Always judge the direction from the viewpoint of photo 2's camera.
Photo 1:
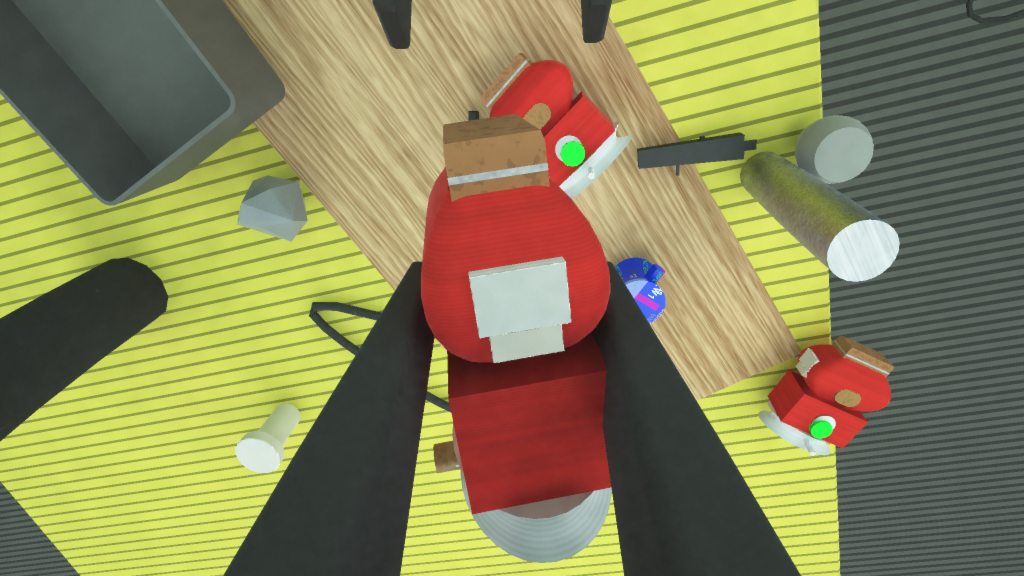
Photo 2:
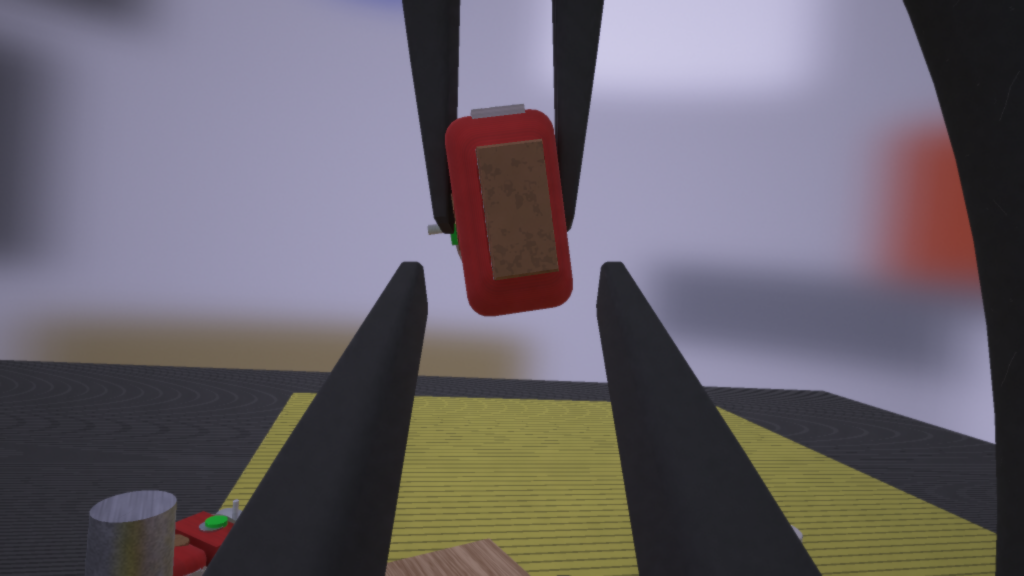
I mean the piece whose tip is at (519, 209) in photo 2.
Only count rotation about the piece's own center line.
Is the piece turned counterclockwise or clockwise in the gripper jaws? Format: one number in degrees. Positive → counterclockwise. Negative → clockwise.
7.1
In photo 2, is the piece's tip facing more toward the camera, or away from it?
Toward
